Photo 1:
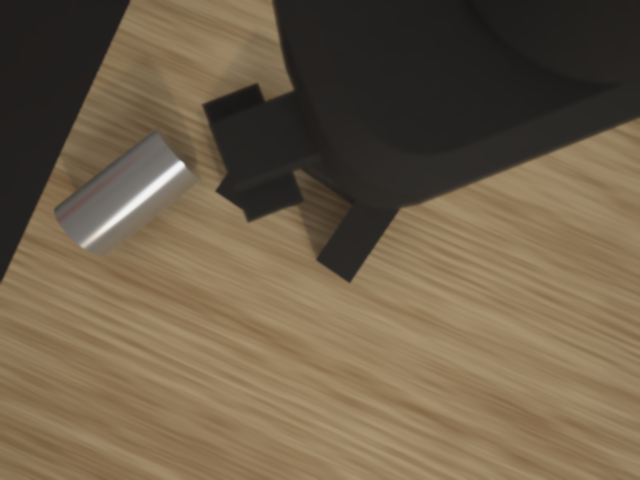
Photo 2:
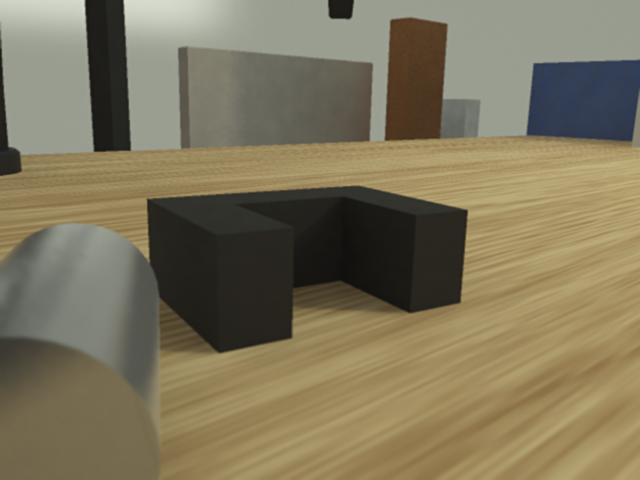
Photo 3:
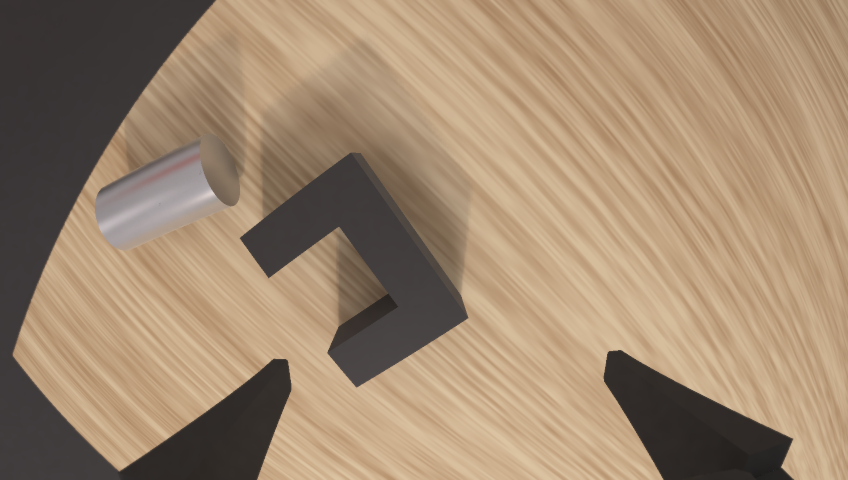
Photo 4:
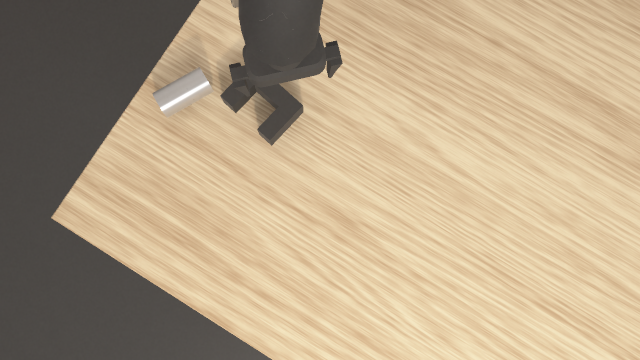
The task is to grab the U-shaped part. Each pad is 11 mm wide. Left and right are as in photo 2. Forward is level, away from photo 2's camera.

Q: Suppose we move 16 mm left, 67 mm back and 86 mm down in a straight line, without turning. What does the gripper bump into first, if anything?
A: The U-shaped part
